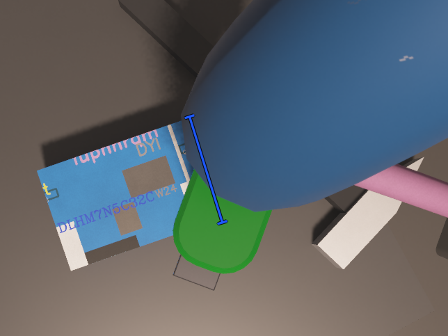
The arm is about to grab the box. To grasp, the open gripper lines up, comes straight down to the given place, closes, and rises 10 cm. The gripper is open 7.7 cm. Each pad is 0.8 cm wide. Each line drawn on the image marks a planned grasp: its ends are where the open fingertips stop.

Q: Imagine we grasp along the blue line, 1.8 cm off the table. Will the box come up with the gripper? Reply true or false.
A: true
